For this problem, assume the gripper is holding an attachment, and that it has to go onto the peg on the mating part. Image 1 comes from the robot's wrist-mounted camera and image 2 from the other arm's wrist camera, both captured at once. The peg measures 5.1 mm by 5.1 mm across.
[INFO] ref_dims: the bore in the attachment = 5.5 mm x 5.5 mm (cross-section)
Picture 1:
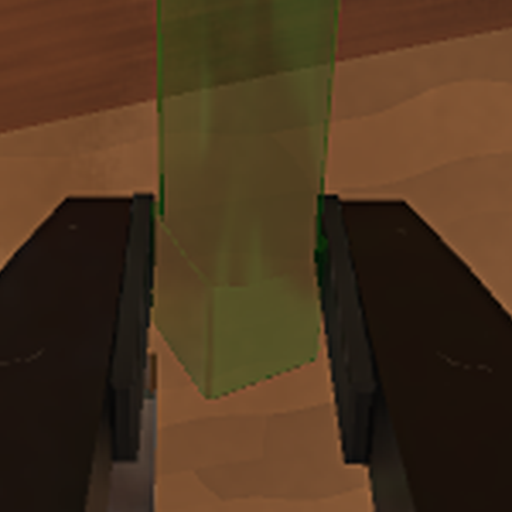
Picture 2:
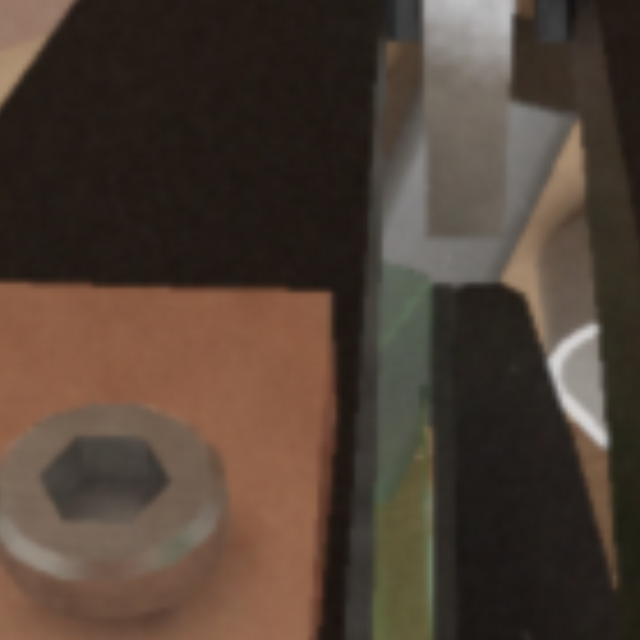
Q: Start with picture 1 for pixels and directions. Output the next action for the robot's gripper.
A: Turn the attachment 27.6° clockwise, as seen from its rear end. Move the attachment 8.6 mm left and 1.9 mm to the far side. Then guide it straight on.
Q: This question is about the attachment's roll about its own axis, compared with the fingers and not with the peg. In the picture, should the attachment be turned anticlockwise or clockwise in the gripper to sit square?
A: clockwise
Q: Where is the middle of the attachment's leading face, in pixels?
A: [234, 339]
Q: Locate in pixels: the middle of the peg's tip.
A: [125, 370]
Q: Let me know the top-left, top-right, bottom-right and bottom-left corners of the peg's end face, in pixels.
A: [102, 352], [151, 353], [149, 389], [99, 387]
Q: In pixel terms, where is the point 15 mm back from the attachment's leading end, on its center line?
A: [239, 192]
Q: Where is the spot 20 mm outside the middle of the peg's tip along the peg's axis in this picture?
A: [125, 178]
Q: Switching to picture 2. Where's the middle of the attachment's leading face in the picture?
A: [335, 298]
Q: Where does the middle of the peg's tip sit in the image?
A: [463, 217]
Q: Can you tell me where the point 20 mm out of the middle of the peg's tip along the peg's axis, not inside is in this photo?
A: [460, 410]
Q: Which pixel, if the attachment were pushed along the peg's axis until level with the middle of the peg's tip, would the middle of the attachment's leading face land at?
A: [332, 236]
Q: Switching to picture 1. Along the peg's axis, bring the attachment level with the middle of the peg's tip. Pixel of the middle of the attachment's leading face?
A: [230, 390]
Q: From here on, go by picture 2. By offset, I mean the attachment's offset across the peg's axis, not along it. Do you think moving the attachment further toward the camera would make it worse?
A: Yes
